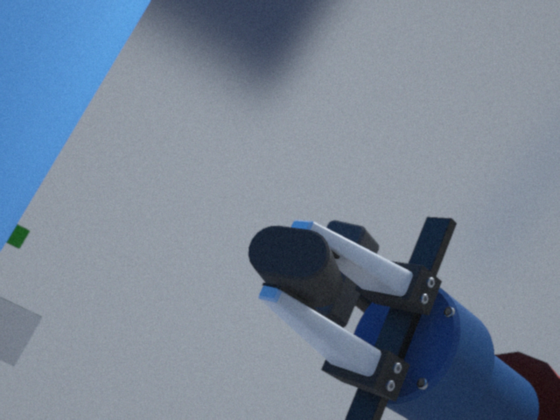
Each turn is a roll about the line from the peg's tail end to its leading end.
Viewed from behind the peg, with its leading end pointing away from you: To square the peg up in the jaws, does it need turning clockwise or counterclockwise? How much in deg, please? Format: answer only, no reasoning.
counterclockwise, 12.1°

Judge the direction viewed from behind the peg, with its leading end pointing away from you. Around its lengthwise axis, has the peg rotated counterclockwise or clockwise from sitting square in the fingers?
clockwise

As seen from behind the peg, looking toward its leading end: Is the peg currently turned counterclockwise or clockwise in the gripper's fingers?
clockwise

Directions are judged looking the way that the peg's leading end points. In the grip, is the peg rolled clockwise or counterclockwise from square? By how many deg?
clockwise, 12.1°
